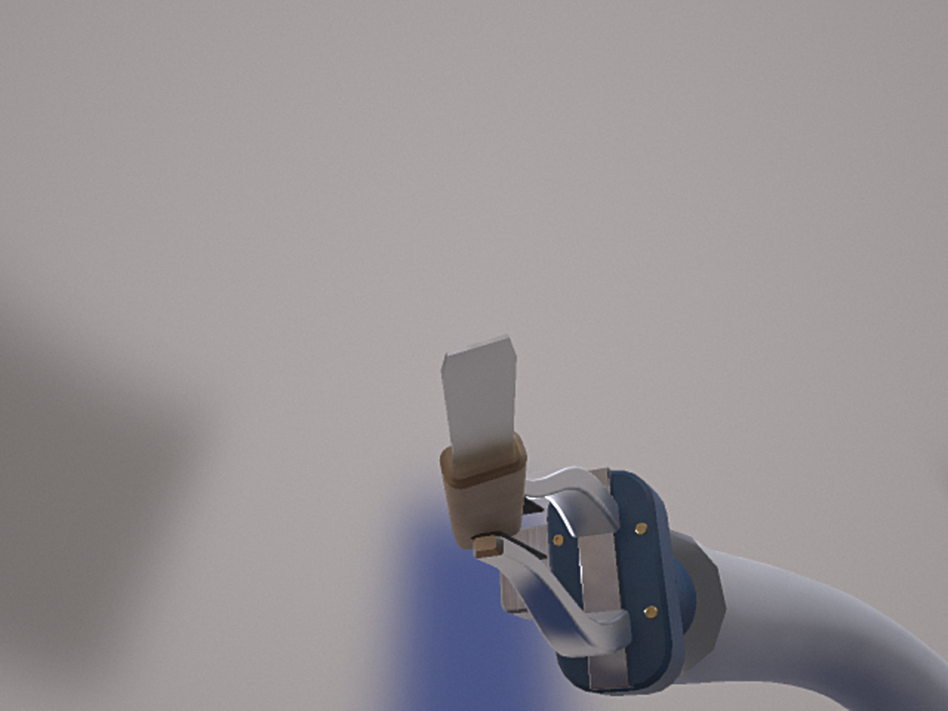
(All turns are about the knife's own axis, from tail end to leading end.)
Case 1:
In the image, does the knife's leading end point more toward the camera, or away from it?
toward
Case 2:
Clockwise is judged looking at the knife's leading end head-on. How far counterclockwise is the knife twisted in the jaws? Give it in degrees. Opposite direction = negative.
16.6
